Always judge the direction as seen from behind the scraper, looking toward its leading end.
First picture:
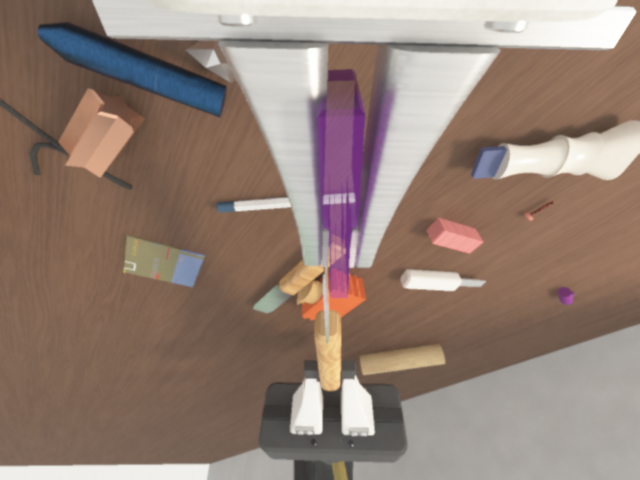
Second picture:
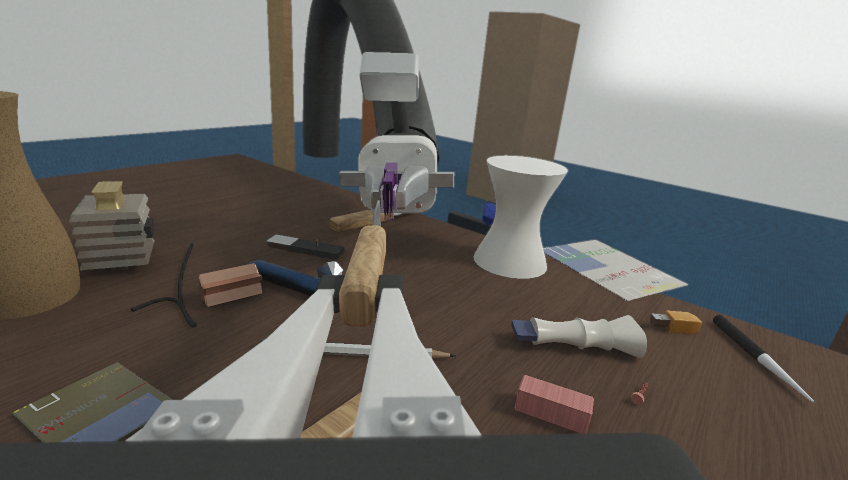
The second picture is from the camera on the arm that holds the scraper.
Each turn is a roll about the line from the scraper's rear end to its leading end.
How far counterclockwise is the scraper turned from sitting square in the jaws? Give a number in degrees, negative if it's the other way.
0
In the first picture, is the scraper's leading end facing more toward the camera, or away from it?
toward
